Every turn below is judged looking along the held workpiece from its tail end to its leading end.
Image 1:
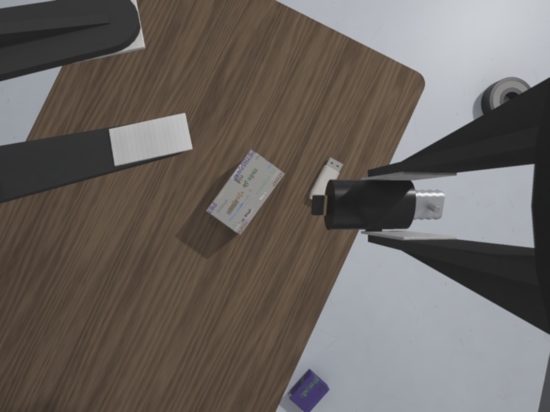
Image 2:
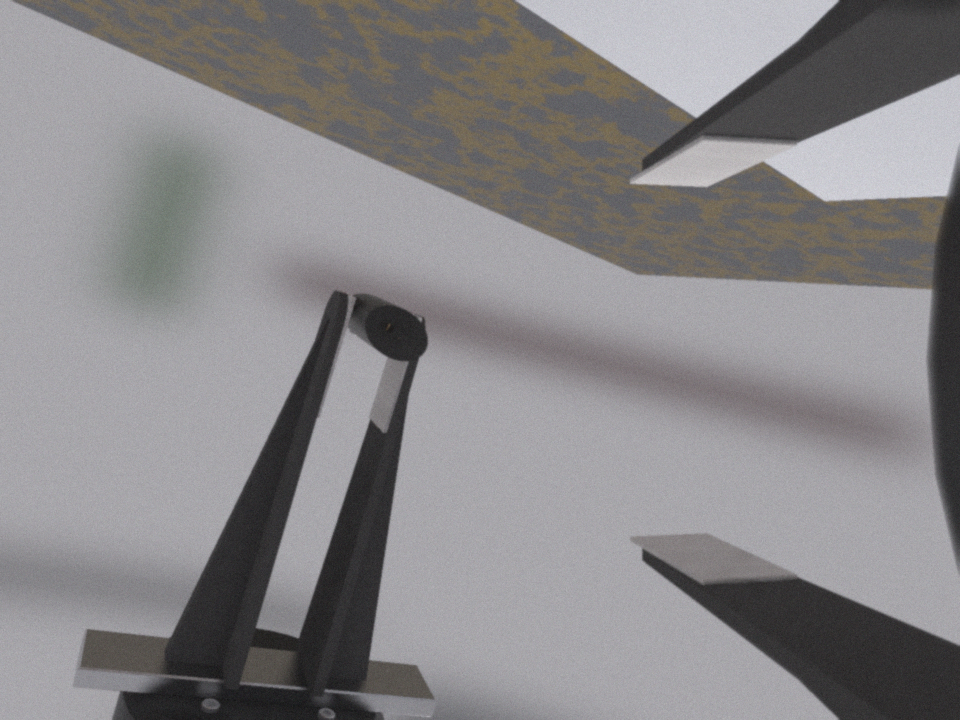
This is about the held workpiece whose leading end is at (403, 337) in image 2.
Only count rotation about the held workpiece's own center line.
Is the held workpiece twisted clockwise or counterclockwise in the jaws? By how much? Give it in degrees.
Counterclockwise, 16°
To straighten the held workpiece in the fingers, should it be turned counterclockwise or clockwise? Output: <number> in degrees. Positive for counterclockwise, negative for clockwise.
-16
